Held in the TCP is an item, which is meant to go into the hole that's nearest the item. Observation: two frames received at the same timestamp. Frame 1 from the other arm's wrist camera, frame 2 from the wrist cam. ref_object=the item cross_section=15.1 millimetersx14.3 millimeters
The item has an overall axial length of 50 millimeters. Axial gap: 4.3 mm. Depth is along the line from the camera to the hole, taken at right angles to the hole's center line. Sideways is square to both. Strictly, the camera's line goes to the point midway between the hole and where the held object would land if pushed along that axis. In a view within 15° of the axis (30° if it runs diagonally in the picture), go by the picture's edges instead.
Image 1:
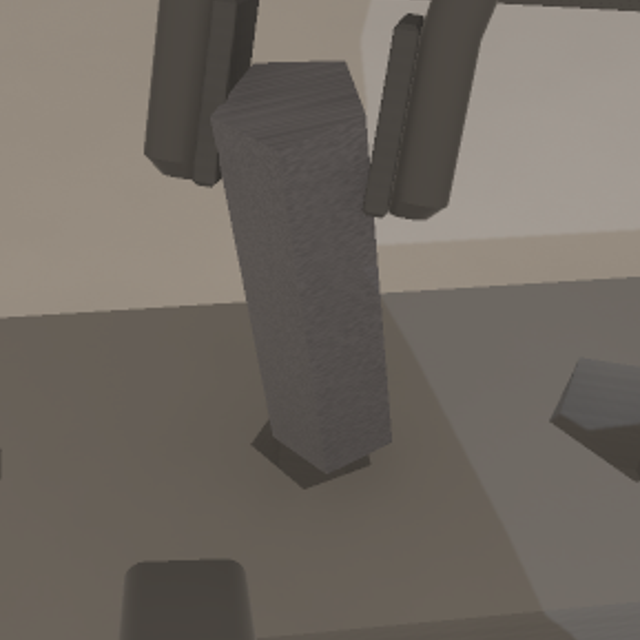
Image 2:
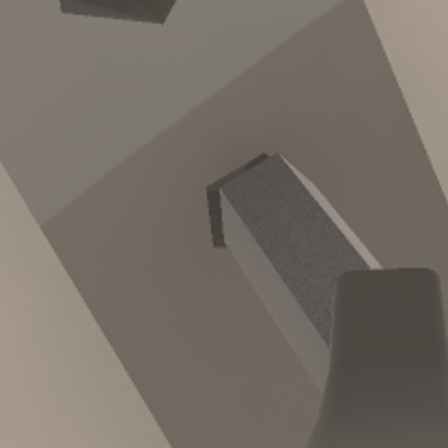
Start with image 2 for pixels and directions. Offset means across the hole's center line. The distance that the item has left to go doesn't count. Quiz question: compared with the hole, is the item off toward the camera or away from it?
Toward it
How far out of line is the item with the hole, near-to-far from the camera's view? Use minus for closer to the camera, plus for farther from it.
-1.9 mm
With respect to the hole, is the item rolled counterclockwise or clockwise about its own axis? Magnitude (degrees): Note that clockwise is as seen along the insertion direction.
1 deg counterclockwise
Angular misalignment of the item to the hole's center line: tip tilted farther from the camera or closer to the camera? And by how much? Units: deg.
10 deg closer
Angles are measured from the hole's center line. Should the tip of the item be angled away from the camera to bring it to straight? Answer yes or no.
yes
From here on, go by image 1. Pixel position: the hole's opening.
(313, 439)
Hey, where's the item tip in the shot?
(334, 424)
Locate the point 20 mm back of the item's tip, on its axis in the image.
(319, 314)
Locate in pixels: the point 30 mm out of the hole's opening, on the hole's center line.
(334, 269)
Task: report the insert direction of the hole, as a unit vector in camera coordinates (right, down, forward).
[-0.03, 0.70, 0.71]
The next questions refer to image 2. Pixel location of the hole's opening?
(253, 205)
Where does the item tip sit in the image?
(264, 201)
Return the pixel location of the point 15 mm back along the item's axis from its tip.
(307, 260)
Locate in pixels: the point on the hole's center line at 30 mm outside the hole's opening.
(331, 301)
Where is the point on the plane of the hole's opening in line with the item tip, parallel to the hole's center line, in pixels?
(254, 189)
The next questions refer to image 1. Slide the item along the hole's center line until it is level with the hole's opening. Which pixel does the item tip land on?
(331, 445)
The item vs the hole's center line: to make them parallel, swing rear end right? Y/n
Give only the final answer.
yes
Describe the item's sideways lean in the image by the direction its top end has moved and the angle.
Left, 10°
